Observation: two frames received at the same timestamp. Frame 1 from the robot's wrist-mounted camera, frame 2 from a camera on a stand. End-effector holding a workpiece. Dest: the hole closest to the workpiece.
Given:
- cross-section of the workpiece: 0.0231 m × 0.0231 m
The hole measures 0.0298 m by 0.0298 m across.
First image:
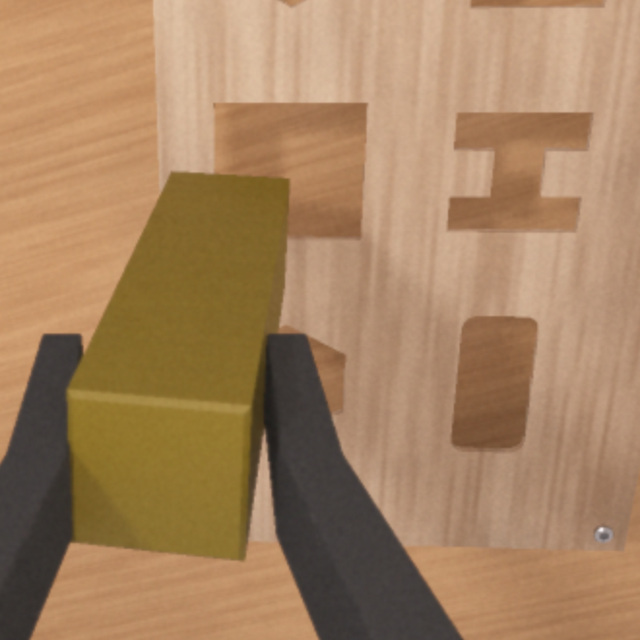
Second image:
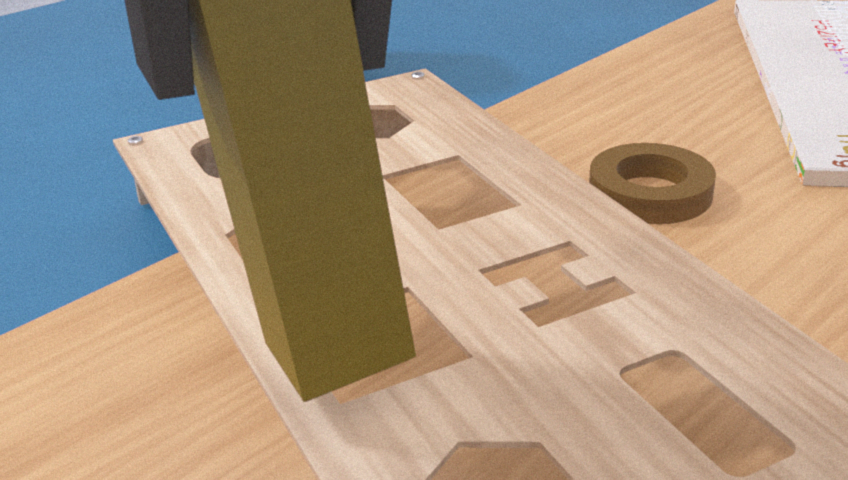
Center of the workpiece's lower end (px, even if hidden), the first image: (229, 228)
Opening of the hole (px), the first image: (289, 173)
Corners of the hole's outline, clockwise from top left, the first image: (213, 103), (368, 102), (361, 240), (215, 238)
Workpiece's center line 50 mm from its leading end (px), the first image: (195, 346)
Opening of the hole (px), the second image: (376, 340)
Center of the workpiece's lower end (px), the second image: (339, 353)
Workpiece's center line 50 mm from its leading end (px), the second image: (285, 117)
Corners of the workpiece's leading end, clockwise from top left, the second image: (271, 347), (368, 309), (411, 359), (307, 401)
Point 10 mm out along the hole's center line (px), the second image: (374, 301)
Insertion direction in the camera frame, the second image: [0.03, 0.85, 0.52]
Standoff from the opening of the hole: 7 mm
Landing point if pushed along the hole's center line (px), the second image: (342, 381)
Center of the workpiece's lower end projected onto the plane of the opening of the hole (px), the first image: (229, 212)
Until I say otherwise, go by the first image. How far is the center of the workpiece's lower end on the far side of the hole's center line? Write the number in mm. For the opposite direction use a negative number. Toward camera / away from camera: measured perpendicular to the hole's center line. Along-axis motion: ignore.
9
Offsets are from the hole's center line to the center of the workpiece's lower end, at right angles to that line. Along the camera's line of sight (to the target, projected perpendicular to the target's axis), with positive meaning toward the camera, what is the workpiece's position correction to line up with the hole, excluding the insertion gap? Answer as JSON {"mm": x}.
{"mm": 9}
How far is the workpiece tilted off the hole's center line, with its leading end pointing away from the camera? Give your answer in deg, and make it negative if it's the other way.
5
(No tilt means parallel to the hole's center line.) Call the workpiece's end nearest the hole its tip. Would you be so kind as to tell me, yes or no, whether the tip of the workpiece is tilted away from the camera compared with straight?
Yes
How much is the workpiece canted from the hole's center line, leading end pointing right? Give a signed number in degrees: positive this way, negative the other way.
5
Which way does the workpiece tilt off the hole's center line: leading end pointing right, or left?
Right
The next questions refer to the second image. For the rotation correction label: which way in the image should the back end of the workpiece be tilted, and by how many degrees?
Right, 6°
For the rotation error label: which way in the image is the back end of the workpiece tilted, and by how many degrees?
Left, 6°
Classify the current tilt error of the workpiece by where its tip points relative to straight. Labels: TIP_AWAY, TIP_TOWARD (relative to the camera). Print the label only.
TIP_TOWARD
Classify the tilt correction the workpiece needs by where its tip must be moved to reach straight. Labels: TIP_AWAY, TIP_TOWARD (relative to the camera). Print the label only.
TIP_AWAY
